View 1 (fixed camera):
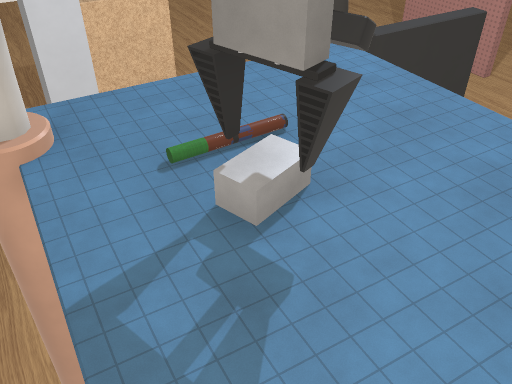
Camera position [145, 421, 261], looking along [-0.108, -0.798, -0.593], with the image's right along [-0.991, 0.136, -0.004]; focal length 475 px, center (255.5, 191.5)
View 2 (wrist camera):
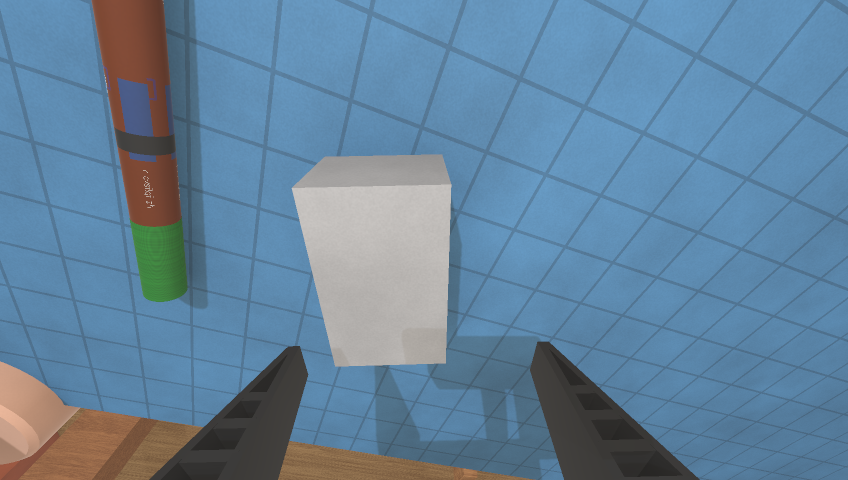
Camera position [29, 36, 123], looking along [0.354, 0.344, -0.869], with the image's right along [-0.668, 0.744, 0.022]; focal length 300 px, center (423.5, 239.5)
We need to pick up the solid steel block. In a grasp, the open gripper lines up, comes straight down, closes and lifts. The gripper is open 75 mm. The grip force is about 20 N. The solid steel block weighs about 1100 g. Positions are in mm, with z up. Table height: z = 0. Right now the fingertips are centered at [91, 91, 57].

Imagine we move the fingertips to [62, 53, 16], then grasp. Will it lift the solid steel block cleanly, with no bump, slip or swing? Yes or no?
No
